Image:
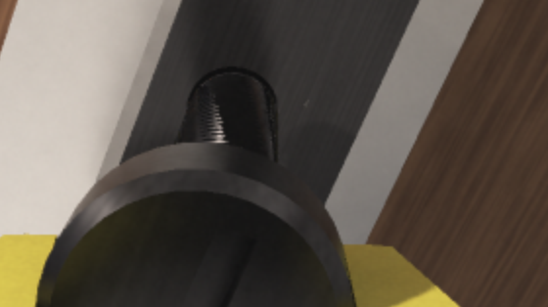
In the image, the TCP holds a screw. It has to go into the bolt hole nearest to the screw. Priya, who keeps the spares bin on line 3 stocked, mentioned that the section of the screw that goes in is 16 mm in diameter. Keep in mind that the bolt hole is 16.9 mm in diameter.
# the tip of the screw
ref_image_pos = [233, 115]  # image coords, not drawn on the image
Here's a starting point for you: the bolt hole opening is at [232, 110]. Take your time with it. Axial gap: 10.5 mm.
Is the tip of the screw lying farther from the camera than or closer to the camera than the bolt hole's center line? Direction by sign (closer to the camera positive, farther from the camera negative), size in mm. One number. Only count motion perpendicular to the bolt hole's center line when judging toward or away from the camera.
3.0

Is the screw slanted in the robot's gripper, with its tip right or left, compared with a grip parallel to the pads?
Right

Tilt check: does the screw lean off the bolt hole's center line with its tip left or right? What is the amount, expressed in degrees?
Right, 2°

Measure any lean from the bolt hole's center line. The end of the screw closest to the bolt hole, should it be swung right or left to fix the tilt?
It should be swung left.

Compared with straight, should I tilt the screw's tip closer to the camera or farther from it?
Closer to the camera.

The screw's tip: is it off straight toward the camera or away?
Away, by 9°.
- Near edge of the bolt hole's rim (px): [231, 66]
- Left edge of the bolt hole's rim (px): [186, 110]
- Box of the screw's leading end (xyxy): [191, 74, 274, 155]
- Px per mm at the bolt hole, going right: 5.4
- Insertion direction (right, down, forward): [-0.10, -0.43, 0.90]
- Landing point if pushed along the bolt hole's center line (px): [232, 94]
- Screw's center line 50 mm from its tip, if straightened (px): [236, 247]
